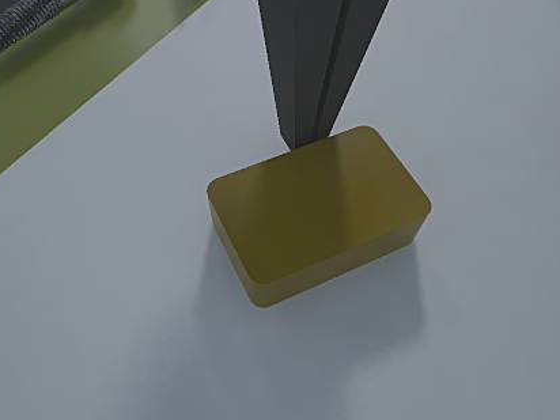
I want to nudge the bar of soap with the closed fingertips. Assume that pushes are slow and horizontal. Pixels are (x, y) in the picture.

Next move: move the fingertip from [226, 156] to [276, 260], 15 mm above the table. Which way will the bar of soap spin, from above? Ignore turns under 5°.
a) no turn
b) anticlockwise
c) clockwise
b

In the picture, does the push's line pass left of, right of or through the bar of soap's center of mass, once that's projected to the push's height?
Left of it

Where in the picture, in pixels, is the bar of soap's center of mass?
[315, 213]
